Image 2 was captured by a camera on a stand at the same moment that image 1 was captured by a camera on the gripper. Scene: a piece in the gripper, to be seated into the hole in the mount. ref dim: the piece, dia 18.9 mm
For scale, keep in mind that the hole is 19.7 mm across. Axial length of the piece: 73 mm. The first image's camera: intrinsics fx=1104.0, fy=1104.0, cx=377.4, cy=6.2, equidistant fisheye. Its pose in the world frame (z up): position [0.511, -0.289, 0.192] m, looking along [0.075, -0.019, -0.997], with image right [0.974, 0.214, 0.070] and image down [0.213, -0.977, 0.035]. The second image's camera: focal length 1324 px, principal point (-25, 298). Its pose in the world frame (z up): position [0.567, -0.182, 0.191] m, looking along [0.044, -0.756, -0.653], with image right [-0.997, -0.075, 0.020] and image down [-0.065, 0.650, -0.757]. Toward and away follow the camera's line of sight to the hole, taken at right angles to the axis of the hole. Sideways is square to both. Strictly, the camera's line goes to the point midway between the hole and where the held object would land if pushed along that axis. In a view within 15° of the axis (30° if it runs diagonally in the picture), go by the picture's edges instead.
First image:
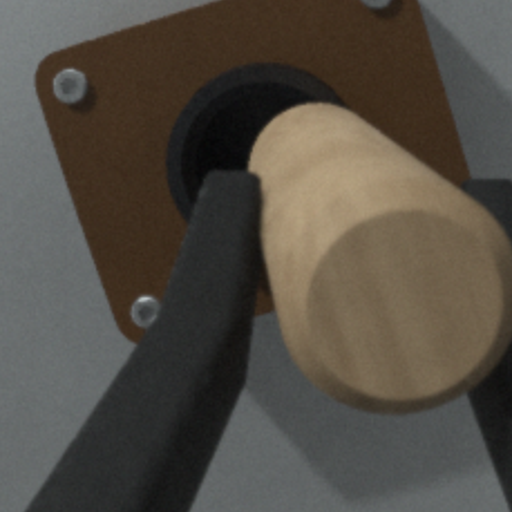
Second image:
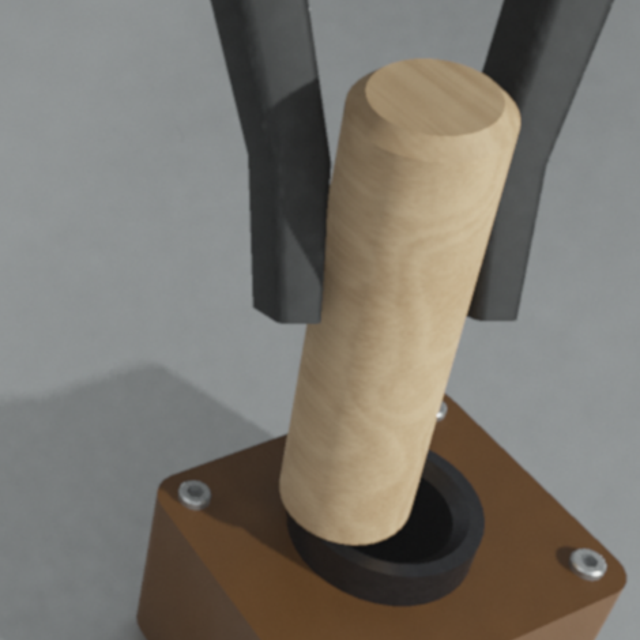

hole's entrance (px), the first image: (264, 165)
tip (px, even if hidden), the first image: (316, 169)
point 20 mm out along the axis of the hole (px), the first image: (259, 195)
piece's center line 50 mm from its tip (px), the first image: (364, 244)
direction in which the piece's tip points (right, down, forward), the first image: [-0.15, 0.00, 0.99]
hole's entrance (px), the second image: (388, 501)
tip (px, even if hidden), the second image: (342, 500)
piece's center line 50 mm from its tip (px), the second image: (400, 248)
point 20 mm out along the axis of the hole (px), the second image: (420, 407)
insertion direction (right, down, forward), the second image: [-0.02, 0.76, 0.65]
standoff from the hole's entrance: 0.8 mm
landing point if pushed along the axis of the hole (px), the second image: (341, 503)
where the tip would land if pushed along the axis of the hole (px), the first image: (316, 168)
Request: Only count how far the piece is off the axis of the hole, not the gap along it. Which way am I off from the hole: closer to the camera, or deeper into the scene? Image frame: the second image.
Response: Closer to the camera.
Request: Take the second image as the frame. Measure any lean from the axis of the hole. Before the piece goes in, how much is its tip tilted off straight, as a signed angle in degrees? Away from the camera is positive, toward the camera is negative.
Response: +4°
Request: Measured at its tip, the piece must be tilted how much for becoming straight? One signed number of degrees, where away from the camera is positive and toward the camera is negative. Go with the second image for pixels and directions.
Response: -4°
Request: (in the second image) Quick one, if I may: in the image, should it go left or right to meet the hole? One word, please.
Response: right
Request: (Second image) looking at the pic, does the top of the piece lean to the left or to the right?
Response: left
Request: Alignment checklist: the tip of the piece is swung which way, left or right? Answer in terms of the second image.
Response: right
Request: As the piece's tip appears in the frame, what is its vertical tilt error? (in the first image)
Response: Tip tilted down
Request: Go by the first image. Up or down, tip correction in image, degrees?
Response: Up 2°
